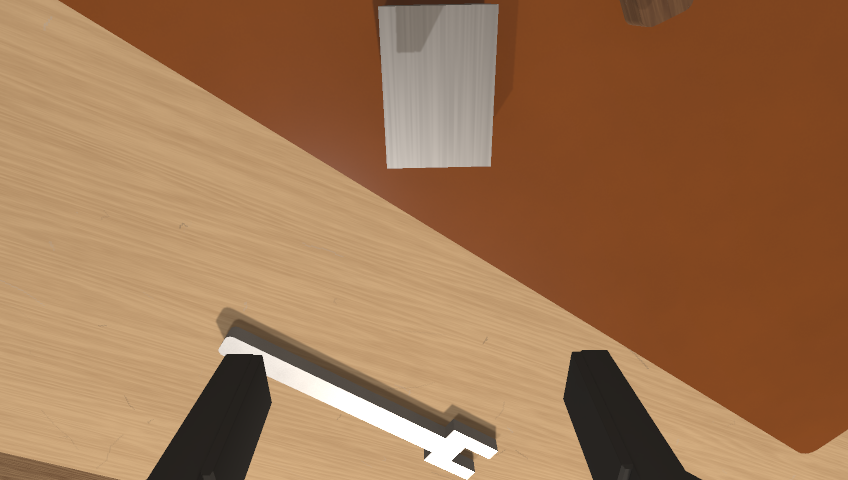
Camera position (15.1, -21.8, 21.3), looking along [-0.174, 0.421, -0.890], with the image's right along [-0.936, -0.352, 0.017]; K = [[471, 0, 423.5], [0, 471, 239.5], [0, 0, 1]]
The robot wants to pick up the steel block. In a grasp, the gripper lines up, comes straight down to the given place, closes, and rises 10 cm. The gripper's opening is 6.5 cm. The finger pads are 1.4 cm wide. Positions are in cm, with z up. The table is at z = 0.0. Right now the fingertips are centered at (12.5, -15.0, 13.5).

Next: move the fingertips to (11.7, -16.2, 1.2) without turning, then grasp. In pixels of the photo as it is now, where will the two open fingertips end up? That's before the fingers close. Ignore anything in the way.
(369, 162) and (515, 162)

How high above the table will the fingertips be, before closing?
1.2 cm

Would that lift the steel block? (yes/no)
no
